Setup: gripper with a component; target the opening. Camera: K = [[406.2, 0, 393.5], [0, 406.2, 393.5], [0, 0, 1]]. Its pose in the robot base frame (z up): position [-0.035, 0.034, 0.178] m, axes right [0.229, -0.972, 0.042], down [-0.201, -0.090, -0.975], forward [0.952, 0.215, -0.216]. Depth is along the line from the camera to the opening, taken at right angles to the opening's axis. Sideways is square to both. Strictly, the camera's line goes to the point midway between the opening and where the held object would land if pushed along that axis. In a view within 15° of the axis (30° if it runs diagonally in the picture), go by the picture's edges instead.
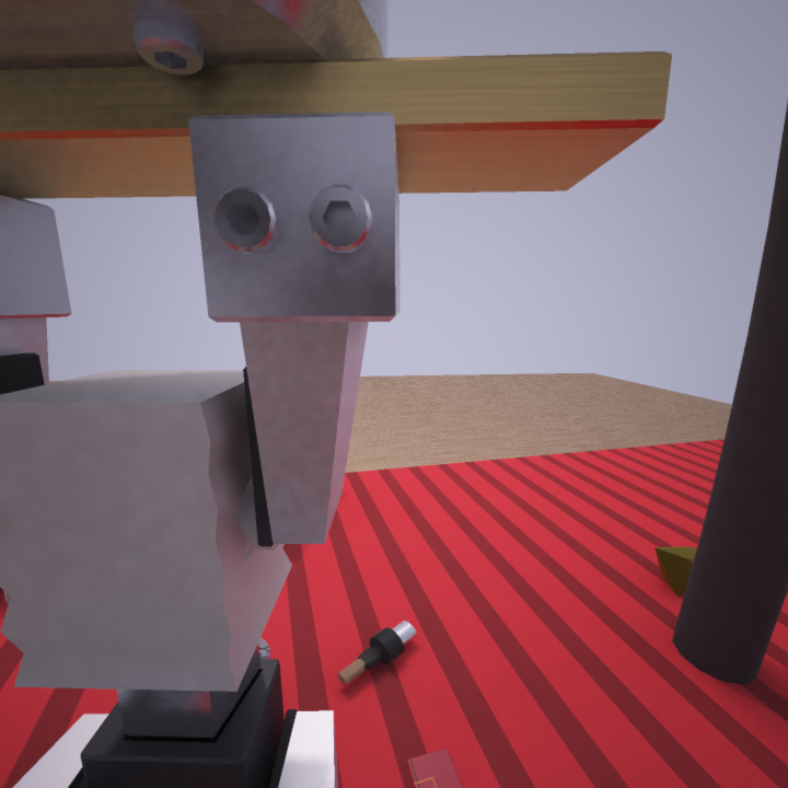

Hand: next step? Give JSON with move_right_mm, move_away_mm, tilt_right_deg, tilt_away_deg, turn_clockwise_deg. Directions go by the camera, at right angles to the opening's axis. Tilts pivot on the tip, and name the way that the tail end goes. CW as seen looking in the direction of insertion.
{"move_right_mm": 0.0, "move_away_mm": 0.0, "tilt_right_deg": 0, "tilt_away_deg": 0, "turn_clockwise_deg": 0}

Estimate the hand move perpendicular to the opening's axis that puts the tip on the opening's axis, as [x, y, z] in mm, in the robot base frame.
[0.0, 0.0, 0.0]

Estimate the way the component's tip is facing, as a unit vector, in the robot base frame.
[0.01, -0.05, -1.00]

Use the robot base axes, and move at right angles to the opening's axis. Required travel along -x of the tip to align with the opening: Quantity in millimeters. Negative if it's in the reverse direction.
0.0

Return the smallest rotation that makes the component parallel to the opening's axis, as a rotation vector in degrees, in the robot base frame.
[0, 0, 0]

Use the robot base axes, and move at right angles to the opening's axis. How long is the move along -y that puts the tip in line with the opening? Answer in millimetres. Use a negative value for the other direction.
0.0
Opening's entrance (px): (191, 701)
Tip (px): (191, 700)
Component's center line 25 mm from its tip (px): (172, 563)
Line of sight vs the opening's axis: 45 deg
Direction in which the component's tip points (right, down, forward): [0.01, 0.98, 0.21]
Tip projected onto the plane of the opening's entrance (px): (191, 701)
